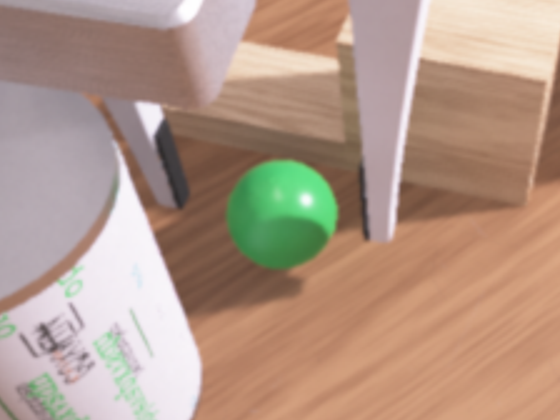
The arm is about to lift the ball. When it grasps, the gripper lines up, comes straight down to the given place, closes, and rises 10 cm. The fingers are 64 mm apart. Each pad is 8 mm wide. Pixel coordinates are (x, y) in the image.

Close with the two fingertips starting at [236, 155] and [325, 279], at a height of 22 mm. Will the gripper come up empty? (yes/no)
no
